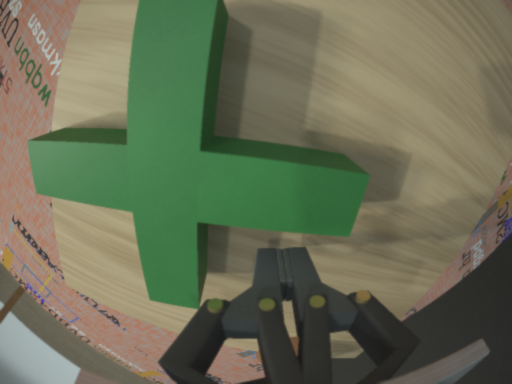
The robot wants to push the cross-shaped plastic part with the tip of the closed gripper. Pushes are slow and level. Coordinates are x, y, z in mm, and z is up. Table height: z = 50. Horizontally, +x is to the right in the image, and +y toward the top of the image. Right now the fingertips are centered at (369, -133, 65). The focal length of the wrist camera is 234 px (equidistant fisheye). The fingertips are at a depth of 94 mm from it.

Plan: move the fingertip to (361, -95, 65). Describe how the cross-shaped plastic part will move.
It slides, and turns counterclockwise by about 20° (seen from above).
